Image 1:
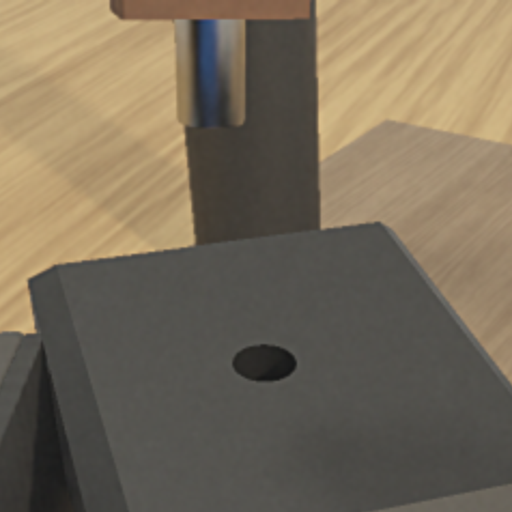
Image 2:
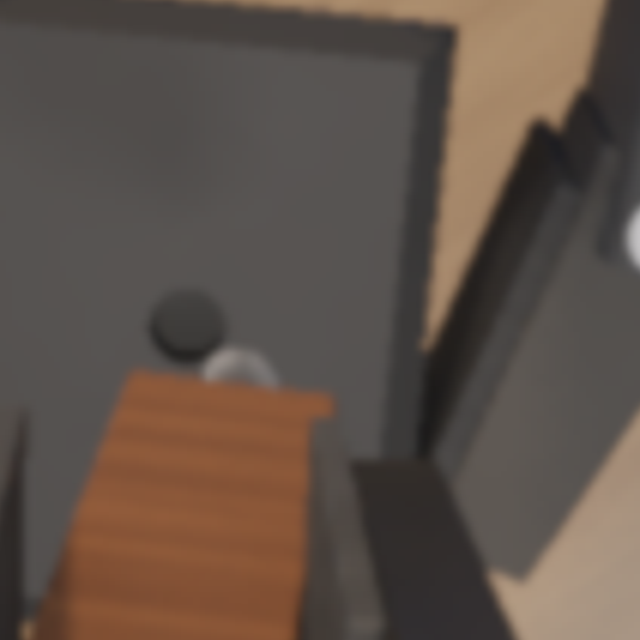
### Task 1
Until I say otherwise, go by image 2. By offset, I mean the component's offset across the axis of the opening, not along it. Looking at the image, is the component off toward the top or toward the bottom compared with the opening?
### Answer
It's off toward the bottom of the image.

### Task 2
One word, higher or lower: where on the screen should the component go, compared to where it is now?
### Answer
higher

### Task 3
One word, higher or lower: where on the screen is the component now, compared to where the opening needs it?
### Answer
lower

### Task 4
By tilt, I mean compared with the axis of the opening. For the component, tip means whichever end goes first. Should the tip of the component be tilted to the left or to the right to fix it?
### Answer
The tip should be tilted to the left.

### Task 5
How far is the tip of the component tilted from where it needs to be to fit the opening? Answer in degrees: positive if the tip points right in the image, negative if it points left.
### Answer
+5°

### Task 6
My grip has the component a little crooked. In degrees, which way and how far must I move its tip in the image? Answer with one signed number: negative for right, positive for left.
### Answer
5°

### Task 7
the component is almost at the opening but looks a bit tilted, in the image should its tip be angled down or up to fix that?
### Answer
its tip should be angled down.

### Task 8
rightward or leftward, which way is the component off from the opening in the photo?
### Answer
rightward
